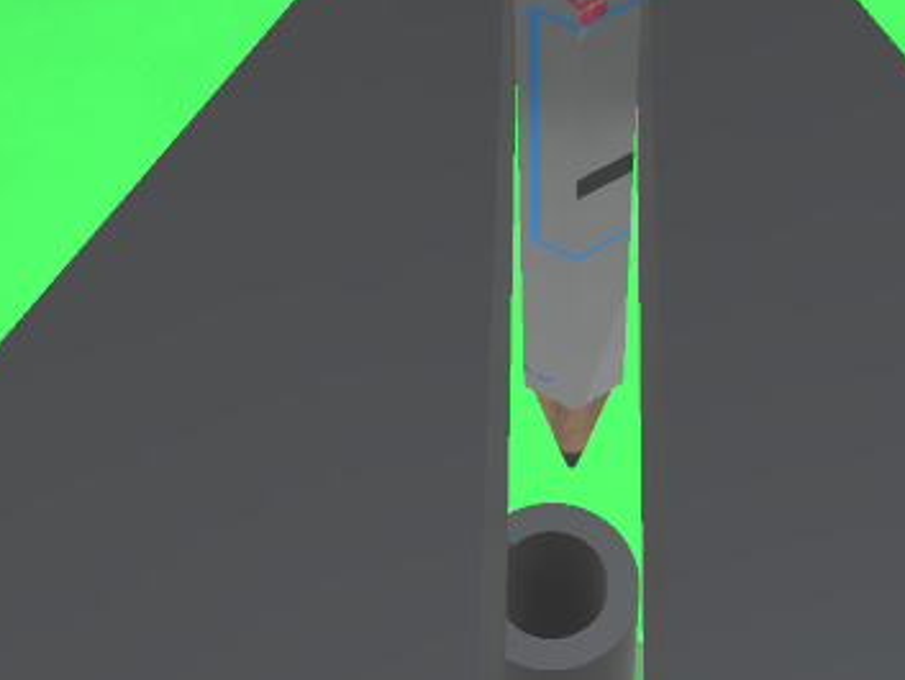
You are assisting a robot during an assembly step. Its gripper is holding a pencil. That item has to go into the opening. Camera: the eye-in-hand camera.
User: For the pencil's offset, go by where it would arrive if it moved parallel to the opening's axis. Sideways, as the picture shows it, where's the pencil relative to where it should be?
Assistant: Too far right
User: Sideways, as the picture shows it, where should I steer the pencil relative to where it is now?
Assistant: Further left
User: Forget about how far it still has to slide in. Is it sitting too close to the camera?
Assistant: No
